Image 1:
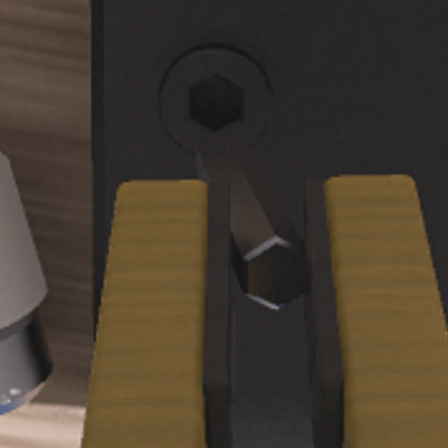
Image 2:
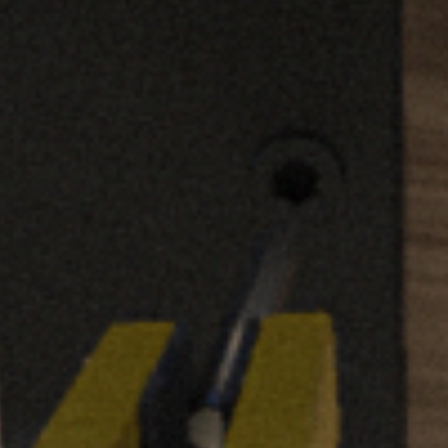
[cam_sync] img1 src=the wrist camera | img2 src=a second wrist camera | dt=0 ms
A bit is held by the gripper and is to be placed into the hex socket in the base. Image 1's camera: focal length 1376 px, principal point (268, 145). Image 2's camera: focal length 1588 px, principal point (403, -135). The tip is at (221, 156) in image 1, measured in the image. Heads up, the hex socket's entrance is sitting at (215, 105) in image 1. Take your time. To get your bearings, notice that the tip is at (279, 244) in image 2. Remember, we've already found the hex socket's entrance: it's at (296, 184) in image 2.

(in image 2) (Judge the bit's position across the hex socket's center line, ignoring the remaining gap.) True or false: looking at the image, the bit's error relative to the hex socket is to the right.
False
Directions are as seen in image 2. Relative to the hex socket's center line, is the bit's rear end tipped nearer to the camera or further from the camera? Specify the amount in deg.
6° further
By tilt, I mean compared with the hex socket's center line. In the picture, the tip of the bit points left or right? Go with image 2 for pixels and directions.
right
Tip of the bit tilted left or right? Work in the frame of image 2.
Right
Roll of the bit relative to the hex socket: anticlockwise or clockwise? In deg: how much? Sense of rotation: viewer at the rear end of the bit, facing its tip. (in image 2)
3° anticlockwise
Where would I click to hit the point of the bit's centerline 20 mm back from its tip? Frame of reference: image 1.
(244, 205)
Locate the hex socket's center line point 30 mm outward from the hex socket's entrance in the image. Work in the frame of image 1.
(209, 184)
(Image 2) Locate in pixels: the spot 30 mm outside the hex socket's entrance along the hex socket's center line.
(283, 275)
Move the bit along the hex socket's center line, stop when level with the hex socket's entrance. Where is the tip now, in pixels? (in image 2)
(288, 184)
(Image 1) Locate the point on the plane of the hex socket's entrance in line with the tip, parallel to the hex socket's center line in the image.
(223, 105)
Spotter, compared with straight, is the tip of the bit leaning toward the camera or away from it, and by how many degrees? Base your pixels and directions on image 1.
Away from the camera, 5°
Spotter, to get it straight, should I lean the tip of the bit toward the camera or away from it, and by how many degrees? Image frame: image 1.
Toward the camera, 5°
